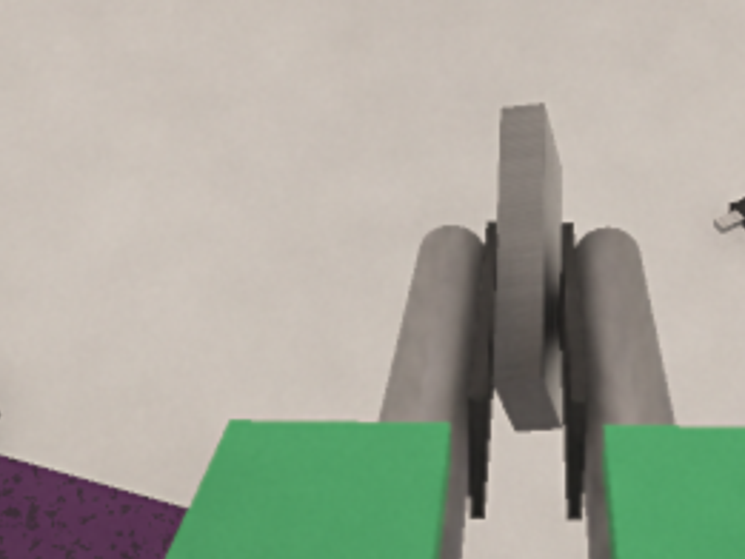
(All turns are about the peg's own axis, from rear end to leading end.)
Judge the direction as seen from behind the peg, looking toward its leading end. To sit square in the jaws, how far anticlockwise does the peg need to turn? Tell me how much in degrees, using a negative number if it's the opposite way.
-11
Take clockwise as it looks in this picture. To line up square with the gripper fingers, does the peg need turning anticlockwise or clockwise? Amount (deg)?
Clockwise, 11°
